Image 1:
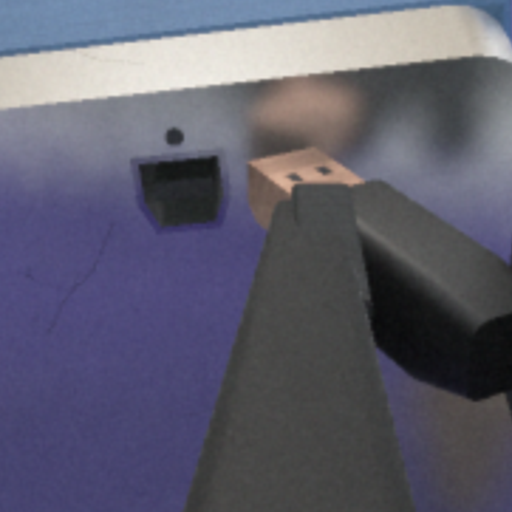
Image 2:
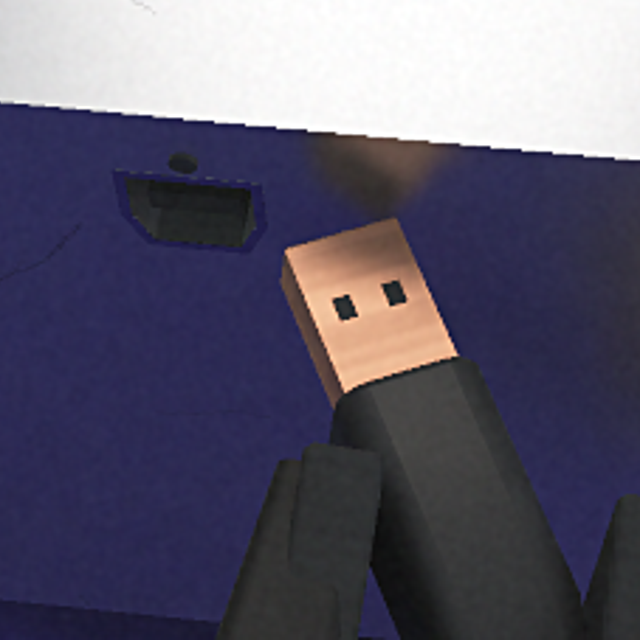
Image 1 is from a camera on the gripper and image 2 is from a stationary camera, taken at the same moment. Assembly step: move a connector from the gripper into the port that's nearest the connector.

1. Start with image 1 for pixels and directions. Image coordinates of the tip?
[279, 185]

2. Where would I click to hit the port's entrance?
[183, 192]

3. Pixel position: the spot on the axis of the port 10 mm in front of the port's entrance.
[179, 238]

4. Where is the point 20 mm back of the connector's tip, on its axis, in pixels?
[390, 268]

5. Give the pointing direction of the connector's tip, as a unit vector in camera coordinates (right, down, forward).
[-0.46, -0.35, 0.82]

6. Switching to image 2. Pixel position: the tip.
[335, 259]

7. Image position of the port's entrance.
[192, 213]

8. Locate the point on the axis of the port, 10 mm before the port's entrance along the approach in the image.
[167, 339]

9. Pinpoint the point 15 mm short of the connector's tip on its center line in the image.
[415, 445]

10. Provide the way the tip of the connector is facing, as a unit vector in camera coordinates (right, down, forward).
[-0.38, -0.76, 0.52]

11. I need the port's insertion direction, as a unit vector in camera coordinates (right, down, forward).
[0.12, -0.80, 0.59]

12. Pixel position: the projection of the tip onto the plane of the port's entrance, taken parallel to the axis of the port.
[342, 216]

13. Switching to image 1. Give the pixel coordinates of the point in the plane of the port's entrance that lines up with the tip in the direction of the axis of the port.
[278, 170]

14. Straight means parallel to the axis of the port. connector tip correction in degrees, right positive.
29

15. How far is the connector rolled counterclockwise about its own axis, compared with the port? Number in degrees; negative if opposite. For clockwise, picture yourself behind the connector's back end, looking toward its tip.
-8

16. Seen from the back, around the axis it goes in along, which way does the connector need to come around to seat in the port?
Counterclockwise

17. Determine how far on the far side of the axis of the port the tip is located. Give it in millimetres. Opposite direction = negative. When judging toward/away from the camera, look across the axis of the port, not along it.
-2.7

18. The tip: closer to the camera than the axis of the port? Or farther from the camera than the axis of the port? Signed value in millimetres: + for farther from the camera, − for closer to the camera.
-2.7

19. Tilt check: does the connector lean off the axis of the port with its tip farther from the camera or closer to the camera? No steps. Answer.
Farther

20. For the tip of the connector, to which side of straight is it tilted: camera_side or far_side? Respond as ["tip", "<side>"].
["tip", "far_side"]
